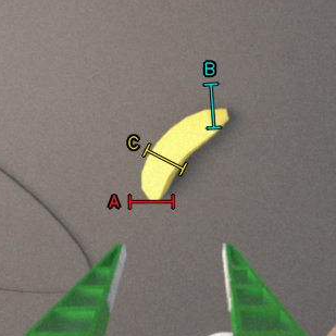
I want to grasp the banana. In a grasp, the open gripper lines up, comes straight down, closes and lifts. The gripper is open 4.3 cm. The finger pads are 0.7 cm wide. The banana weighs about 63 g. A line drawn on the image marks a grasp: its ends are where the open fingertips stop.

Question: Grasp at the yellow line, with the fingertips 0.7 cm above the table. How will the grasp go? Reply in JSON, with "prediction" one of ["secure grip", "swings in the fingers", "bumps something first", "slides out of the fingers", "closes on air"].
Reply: {"prediction": "secure grip"}
